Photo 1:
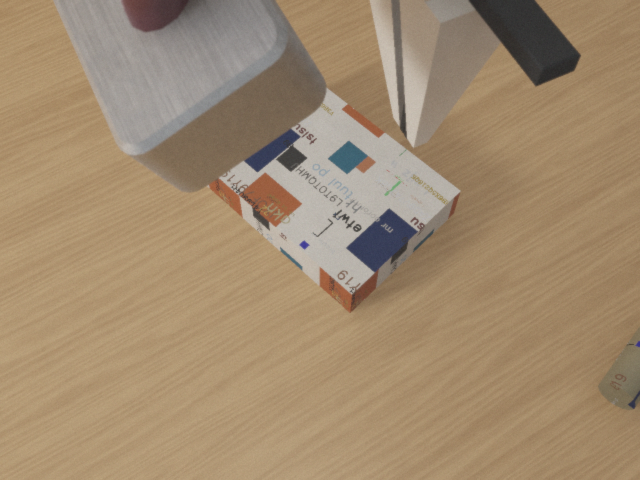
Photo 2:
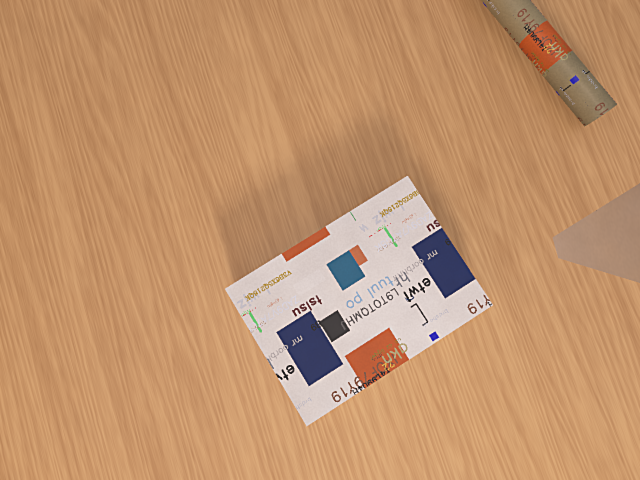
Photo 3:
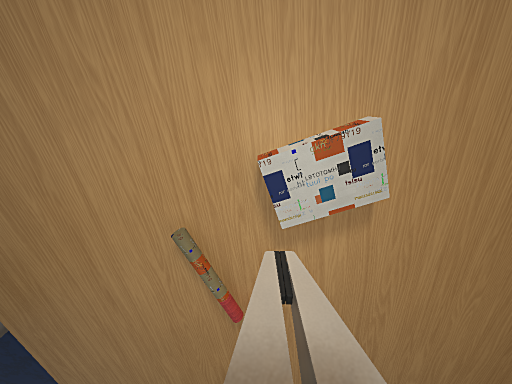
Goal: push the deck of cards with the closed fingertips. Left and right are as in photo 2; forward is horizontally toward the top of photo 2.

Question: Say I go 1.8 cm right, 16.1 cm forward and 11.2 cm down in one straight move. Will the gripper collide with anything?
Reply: Yes.
